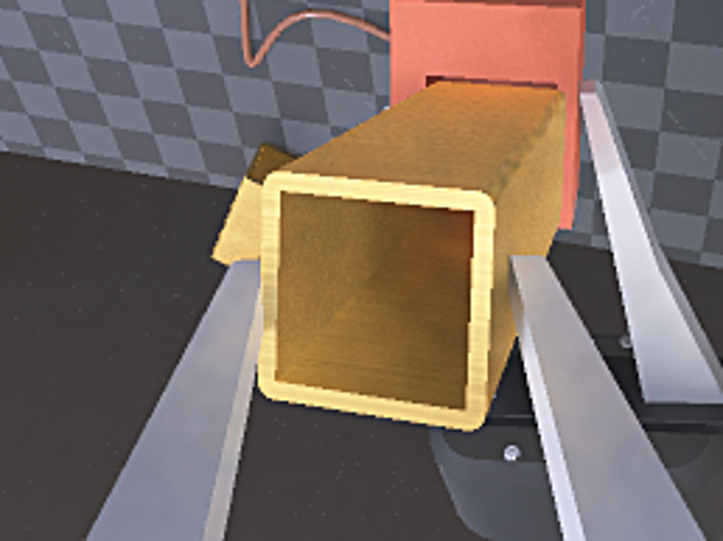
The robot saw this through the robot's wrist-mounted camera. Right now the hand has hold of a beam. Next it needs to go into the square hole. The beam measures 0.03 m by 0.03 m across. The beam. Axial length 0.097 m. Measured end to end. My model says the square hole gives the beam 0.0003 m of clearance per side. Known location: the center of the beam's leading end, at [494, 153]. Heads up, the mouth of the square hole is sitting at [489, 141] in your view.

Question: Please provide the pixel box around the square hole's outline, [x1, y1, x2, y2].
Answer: [425, 75, 557, 206]
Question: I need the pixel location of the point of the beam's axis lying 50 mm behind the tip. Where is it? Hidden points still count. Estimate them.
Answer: [448, 208]
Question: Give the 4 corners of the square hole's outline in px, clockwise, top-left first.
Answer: [425, 75], [557, 83], [553, 206], [426, 195]
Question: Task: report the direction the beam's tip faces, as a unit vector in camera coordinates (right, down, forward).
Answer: [0.26, -0.07, 0.96]
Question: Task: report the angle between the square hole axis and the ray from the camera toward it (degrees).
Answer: 24 deg
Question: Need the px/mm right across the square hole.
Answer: 4.3
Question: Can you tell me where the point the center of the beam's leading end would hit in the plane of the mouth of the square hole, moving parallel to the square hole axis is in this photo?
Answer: [503, 128]
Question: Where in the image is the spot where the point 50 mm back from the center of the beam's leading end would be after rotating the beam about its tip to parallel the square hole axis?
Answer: [454, 264]
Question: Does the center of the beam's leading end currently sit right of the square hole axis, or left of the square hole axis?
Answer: right
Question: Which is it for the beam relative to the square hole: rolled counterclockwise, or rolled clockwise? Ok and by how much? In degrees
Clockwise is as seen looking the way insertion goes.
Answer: 0 deg
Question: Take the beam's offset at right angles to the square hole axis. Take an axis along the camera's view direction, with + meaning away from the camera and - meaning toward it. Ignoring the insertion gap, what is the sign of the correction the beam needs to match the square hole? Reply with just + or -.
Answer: +
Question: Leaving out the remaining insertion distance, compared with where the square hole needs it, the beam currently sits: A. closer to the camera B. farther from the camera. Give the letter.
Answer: A
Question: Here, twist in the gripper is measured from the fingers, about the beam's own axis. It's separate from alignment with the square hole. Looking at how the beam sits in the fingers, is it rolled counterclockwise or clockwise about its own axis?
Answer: clockwise
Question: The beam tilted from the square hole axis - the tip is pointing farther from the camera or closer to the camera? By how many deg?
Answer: farther, 11 deg
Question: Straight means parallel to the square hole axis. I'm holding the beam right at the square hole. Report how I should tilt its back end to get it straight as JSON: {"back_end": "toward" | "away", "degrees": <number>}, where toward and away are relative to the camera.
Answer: {"back_end": "away", "degrees": 11}
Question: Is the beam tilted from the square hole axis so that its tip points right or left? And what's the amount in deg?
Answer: right, 5 deg
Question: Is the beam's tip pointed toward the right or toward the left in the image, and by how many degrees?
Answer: Toward the right, 5°
